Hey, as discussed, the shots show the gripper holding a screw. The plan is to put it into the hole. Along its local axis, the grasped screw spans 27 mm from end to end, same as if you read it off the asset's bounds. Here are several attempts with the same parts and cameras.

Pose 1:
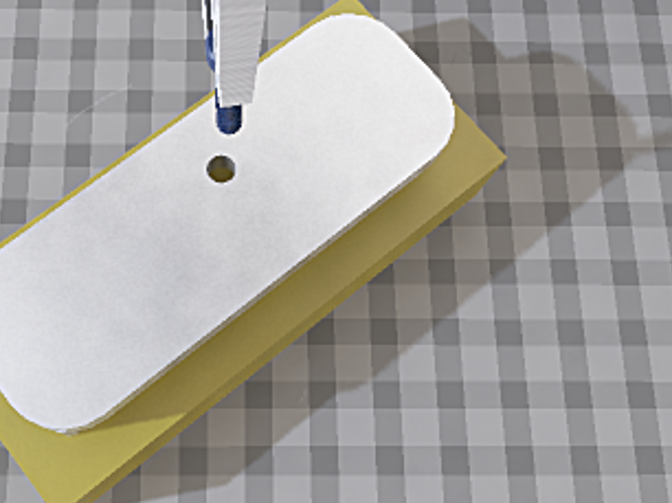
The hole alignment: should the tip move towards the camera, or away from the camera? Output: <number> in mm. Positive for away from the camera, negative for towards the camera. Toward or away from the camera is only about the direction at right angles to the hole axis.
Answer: 1.7
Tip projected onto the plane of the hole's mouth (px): [228, 176]
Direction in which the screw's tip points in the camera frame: [-0.02, 0.26, 0.96]

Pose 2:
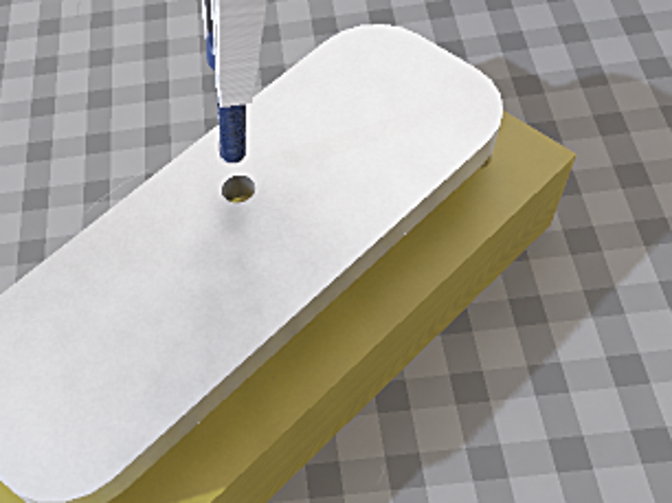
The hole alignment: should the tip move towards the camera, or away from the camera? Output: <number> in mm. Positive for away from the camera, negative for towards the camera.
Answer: -3.2
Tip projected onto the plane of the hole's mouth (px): [236, 175]
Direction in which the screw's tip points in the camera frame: [0.00, 0.51, 0.86]

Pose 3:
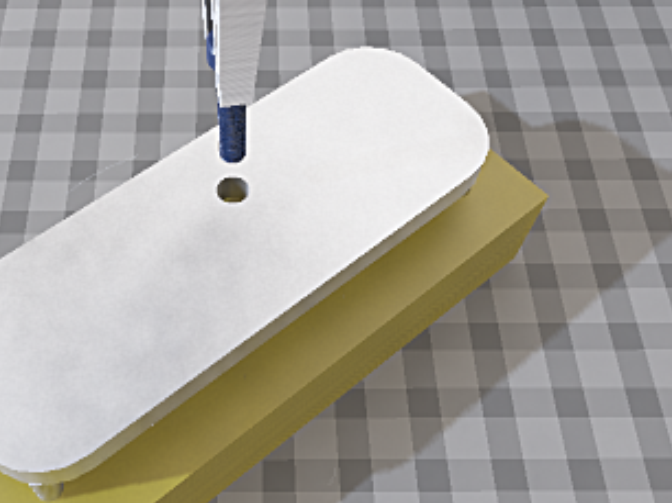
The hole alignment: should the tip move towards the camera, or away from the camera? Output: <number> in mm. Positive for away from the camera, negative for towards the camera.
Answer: 0.0
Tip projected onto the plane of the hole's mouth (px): [232, 189]
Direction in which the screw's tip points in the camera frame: [0.00, 0.51, 0.86]

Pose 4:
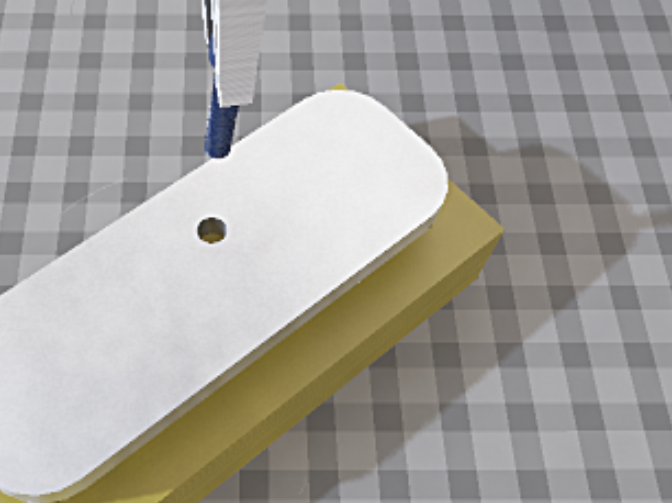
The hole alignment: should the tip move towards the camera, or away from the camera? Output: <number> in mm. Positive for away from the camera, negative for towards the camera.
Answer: -0.8
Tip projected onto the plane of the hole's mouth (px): [219, 227]
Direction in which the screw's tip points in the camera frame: [-0.13, 0.47, 0.87]

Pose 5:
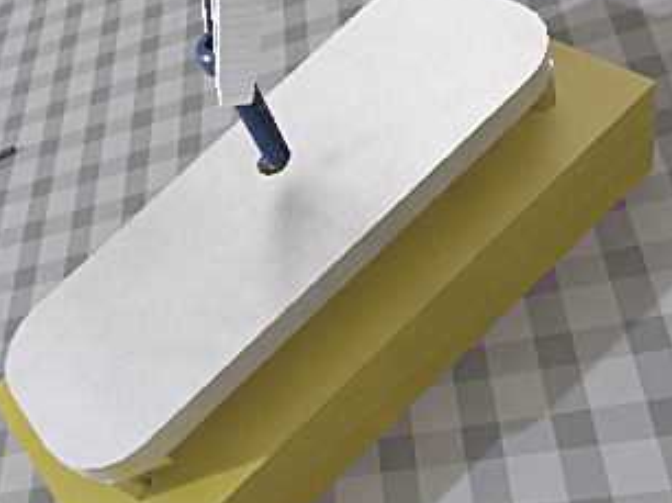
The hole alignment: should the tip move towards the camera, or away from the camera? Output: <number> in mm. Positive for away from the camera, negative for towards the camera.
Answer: 5.3
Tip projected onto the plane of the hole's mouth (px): [288, 176]
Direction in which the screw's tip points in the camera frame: [0.39, 0.54, 0.75]

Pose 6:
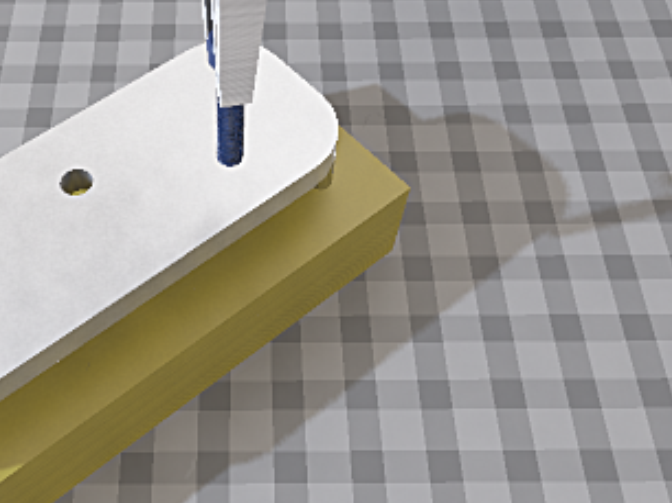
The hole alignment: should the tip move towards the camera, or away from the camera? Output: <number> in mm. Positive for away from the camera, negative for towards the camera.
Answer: 7.6
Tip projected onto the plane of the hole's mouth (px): [230, 190]
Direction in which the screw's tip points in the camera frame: [-0.02, 0.53, 0.85]

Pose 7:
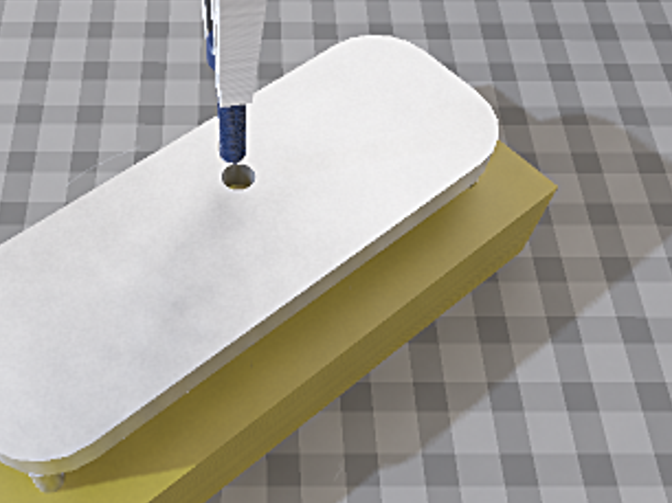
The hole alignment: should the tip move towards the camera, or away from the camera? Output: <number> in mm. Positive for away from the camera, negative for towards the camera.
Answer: 0.4
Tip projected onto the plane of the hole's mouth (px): [232, 178]
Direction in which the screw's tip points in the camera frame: [0.00, 0.51, 0.86]

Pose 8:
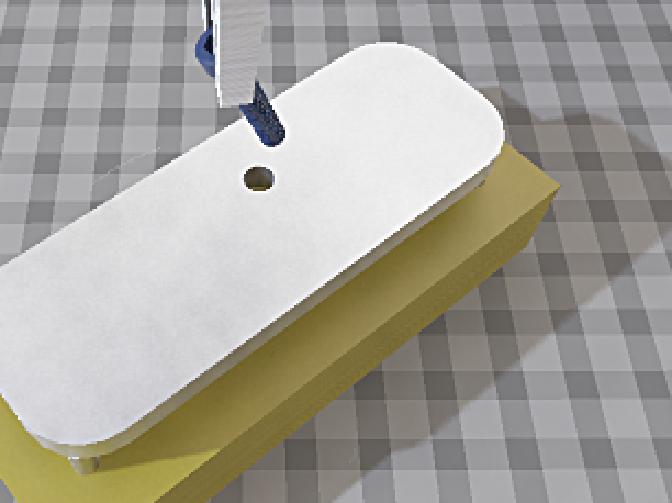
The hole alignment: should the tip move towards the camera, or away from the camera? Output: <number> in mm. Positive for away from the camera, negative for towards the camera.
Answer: 3.1
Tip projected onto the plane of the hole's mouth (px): [270, 191]
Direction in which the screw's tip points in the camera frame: [0.35, 0.37, 0.86]
